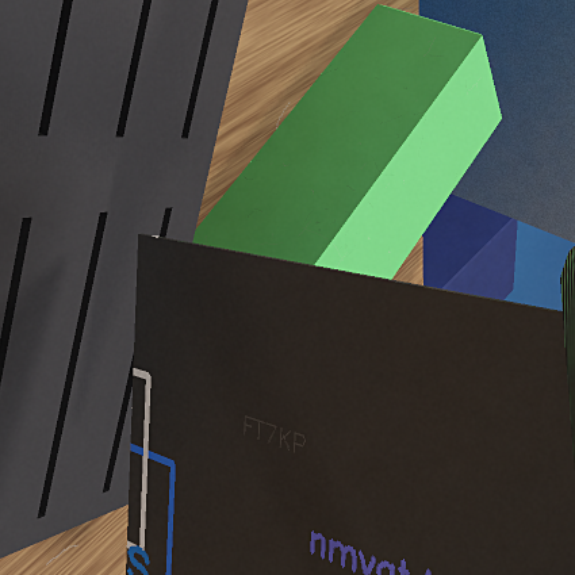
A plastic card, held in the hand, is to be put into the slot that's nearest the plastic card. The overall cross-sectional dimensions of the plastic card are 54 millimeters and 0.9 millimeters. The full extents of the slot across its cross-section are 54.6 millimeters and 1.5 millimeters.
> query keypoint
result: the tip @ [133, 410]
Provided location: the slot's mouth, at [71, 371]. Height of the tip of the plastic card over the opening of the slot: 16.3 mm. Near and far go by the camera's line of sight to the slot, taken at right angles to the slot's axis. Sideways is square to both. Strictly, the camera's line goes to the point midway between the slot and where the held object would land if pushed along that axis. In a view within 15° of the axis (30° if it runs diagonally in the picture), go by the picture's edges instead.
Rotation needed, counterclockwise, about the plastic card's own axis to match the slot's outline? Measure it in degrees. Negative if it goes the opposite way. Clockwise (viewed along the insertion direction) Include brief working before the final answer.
Across its tip, its midline runs from [127, 573] to [139, 242]
Matched to the slot, that would run from [127, 573] to [139, 242]
So it's rolled about 0°
Answer: 0
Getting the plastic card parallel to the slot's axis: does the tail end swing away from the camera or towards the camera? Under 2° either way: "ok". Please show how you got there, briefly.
If it were straight, the plastic card would be seen about 53° from end-on
It's seen about 41° from end-on
Its tail end leans 53 - 41 = 12° towards the camera, so its tip points away from the camera
Answer: away
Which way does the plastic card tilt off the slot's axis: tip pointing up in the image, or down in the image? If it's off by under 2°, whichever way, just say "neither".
down
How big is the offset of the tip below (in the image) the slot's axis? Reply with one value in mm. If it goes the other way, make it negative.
-0.1
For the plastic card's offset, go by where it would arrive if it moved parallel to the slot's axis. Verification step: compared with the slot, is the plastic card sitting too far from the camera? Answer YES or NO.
NO
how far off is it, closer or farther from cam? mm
closer, 2.1 mm
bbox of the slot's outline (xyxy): [37, 216, 106, 515]
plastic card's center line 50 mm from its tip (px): [395, 507]
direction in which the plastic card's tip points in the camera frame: [-0.80, -0.10, 0.59]
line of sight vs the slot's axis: 49°
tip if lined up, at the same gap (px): [139, 416]
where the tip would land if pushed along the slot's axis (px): [64, 365]
